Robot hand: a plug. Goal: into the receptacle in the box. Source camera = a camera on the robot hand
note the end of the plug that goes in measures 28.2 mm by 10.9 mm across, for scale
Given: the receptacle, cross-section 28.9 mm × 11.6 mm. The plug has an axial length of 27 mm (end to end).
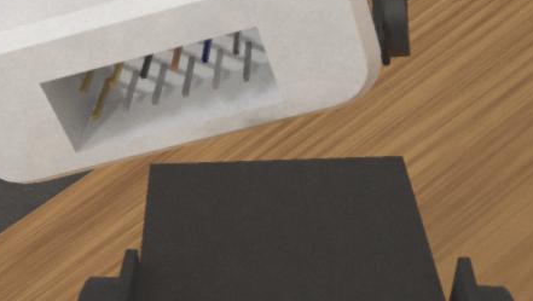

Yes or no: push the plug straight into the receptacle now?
No. Tilt the plug's rear end 4.7° to the left and 4.3° toward the viewer, pivoting on its leading end. Roll it 18.2° anticlockwise, as seen from its rear end. Move the plug 15.2 mm to the left and 2.9 mm toward the viewer. Then slide it straight in.
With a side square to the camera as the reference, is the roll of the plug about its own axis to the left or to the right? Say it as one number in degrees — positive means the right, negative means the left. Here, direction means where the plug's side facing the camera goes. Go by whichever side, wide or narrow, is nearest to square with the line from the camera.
5.4
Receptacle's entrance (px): [162, 92]
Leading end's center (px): [276, 192]
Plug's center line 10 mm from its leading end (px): [283, 264]
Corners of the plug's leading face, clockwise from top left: [150, 161], [402, 153], [391, 220], [155, 230]
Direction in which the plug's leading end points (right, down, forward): [-0.09, -0.52, 0.85]
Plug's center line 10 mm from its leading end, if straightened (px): [276, 258]
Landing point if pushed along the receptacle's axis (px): [277, 123]
